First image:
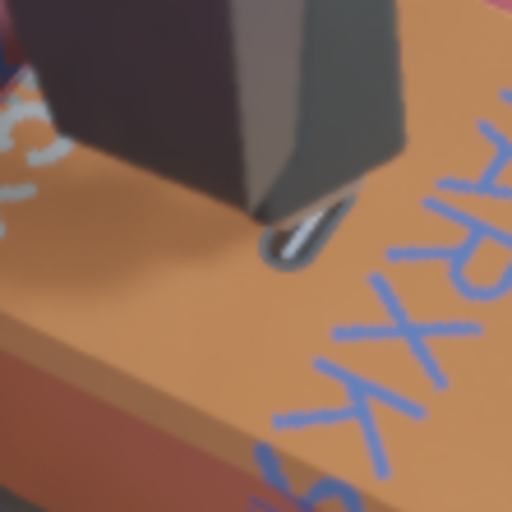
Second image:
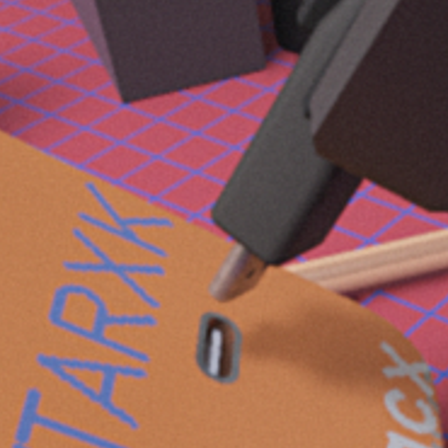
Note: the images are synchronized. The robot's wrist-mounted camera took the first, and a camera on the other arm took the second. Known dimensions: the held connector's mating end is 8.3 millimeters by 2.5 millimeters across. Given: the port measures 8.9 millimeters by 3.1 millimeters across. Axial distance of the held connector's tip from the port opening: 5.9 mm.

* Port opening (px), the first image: [307, 219]
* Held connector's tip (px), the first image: [316, 199]
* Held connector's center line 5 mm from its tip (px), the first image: [310, 166]
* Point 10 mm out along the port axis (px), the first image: [307, 141]
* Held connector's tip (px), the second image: [231, 288]
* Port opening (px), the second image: [219, 347]
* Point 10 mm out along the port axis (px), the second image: [266, 276]
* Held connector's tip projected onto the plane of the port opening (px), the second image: [204, 329]
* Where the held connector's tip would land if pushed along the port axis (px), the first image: [316, 244]
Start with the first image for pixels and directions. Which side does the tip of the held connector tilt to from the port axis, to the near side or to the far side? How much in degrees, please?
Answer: 6° to the far side
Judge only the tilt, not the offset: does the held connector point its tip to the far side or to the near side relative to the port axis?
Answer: Far side
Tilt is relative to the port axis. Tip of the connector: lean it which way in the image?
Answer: Left
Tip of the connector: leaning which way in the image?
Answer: Right
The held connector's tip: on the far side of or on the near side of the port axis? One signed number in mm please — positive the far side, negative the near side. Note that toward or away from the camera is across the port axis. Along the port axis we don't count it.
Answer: -2.3
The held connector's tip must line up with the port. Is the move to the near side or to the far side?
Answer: Far side
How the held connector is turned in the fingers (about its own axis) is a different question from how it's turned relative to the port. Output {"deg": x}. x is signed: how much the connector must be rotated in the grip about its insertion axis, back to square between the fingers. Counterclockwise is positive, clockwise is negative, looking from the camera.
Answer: {"deg": 32}
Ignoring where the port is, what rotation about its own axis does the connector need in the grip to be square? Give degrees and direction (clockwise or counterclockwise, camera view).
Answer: 32° counterclockwise
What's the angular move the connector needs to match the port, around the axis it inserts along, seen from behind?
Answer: 29 degrees counterclockwise
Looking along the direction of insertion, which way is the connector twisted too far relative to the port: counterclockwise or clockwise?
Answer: clockwise
